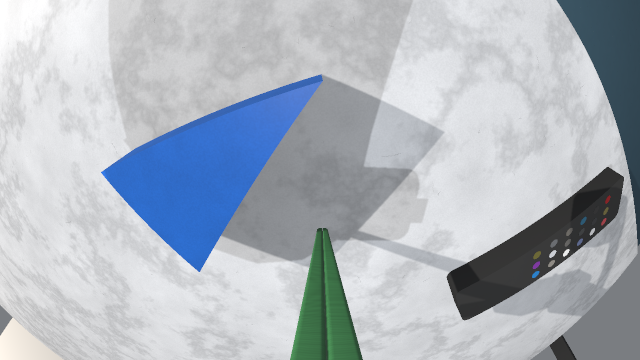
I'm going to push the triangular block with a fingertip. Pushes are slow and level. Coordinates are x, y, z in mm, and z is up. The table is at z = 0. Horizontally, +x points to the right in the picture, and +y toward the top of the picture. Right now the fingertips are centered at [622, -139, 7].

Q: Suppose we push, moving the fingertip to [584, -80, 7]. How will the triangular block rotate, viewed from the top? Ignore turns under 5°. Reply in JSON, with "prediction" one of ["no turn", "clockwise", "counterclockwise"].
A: {"prediction": "counterclockwise"}

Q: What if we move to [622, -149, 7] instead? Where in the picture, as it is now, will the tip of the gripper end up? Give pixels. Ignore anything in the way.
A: [320, 245]

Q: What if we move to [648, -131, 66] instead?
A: [404, 315]
